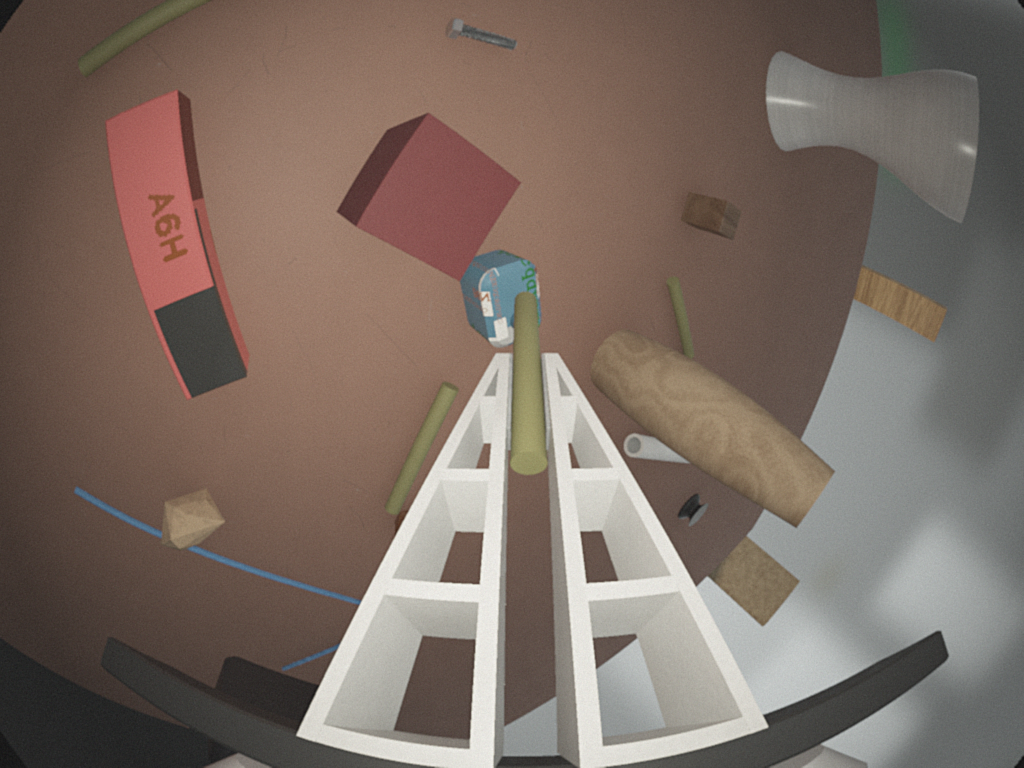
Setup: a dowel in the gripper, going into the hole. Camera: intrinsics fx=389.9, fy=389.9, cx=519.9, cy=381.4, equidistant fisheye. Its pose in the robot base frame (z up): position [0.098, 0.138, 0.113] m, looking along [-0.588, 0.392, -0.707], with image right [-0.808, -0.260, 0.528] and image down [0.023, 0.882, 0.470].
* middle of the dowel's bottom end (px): (525, 301)
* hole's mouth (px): (519, 319)
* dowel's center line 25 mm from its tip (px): (526, 348)
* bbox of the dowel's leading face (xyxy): [514, 291, 536, 310]
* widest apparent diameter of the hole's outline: 21 px
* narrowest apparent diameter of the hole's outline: 17 px
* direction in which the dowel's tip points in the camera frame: [0.00, -0.64, 0.77]
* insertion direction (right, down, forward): [-0.53, -0.47, 0.71]
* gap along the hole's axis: 4.4 mm
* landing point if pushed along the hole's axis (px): (517, 296)
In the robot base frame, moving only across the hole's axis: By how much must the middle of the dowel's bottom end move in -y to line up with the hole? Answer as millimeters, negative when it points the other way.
-7.4
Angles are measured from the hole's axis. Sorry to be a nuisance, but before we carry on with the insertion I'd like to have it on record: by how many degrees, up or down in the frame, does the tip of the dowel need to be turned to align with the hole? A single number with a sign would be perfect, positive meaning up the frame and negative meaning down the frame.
-24°
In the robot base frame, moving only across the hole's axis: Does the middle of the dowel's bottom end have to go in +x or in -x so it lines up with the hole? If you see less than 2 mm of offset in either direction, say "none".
-x
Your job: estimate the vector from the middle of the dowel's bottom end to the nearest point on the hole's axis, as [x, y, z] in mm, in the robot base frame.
[-2.9, 7.4, 0.0]
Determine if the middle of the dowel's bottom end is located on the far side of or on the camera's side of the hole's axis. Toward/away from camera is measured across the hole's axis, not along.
camera's side
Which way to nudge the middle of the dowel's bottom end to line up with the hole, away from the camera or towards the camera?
away
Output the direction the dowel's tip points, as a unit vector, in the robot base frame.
[-0.47, -0.26, -0.84]
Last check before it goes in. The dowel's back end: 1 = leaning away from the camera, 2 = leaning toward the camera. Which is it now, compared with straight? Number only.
2
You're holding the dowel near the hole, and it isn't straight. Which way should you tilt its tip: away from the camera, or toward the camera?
toward
